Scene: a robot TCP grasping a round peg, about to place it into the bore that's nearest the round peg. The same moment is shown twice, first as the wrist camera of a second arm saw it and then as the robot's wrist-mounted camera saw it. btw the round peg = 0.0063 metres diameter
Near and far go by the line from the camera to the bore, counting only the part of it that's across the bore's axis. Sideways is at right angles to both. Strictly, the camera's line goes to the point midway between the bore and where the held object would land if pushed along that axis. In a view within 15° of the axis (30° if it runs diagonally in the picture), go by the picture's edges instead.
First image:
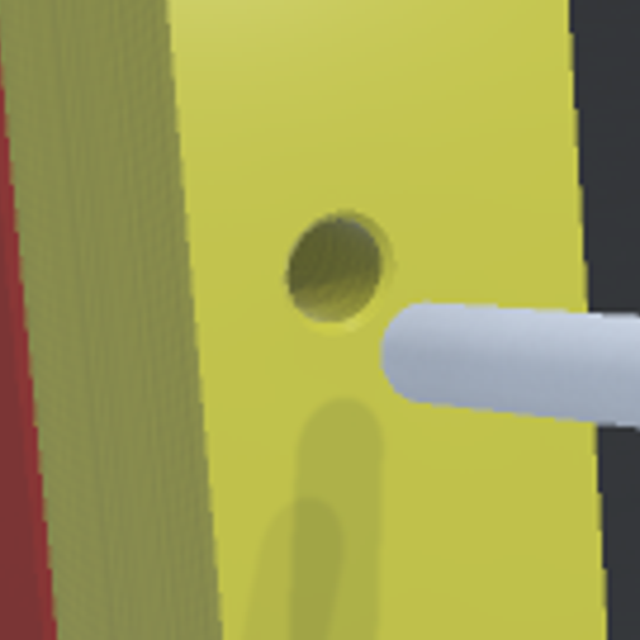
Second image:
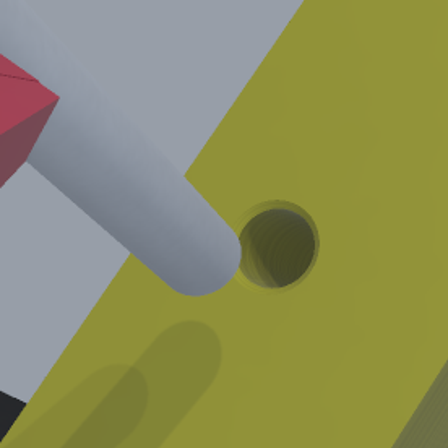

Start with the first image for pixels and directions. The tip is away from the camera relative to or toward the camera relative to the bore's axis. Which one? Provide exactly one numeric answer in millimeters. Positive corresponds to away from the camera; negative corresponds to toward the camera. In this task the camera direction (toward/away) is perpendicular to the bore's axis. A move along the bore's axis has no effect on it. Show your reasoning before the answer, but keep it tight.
The first image: tip at (420, 352), bore at (339, 273)
The second image: tip at (202, 259), bore at (272, 247)
Let g be the gap along the axis, d the offset away from the first image's camera, and s the offset downward in the first image
s ≈ 2.4 mm
In the first image it looks 6.7 mm out along the axis: 0.52 g + 0.86 d - 0.01 s = 6.7
In the second image it looks 4.5 mm out along the axis: 0.39 g - 0.66 d + 0.64 s = 4.5
Solving: g = 10.3 mm, d = 1.6 mm
Final answer: 1.6
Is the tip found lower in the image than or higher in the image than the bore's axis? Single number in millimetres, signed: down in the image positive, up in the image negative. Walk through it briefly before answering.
Tip at (420, 352), bore at (339, 273)
Gap along the axis ≈ 10.3 mm
Pushed straight in, it lands at (342, 315)
Its miss has a component of 37.4 px down in the image
Scale that way ≈ 15.46 px/mm
Offset = 37.4 / 15.46 = 2.4 mm
Final answer: 2.4
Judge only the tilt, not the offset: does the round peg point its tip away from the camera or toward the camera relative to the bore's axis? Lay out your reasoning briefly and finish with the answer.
Tip at (420, 352)
20 mm back along its center line: (583, 367)
If it were straight, that would be at (588, 430)
The difference has a component of 26.6 px toward the camera
At about 14.0 px/mm, that's 26.6 / 14.0 = 1.9 mm
Its back end leans asin(1.9 / 20) = 5° that way, so its tip points away from the camera
Final answer: Away
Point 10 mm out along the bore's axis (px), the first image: (415, 307)
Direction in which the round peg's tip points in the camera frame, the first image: [-0.50, 0.00, 0.87]
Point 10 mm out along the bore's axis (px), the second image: (225, 229)
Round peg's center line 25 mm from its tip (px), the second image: (89, 147)
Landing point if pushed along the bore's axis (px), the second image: (253, 275)
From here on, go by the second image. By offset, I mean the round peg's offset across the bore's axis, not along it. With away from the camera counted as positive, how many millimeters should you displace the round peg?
-0.6 mm
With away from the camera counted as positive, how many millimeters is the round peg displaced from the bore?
0.6 mm
